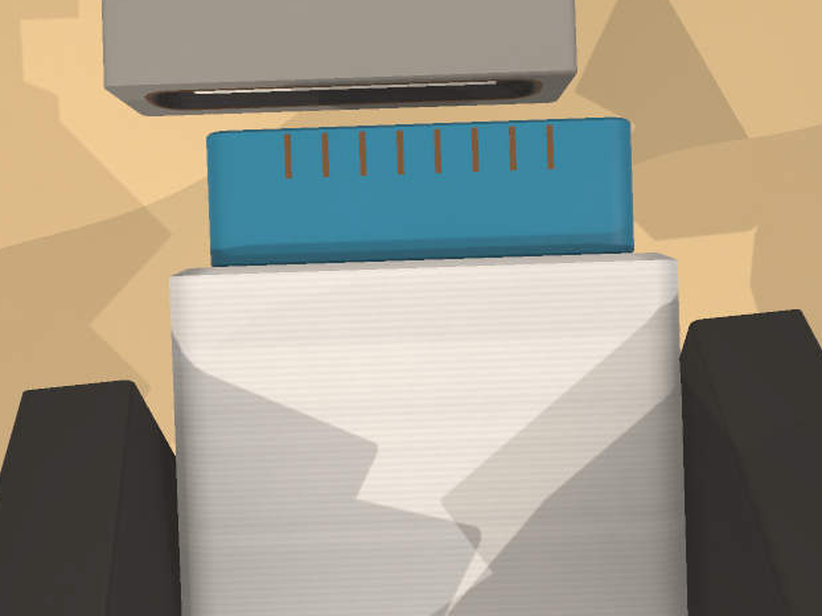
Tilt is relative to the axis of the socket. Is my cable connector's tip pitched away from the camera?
No.
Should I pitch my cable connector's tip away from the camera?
Yes.
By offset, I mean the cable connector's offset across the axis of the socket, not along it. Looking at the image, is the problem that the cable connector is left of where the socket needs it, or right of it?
It's right of it.
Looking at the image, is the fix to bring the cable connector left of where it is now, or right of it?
The fix is to bring it left.
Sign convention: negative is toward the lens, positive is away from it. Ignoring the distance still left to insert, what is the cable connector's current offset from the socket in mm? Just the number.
-8
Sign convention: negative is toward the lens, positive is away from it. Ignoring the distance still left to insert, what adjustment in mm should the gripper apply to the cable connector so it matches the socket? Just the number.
8
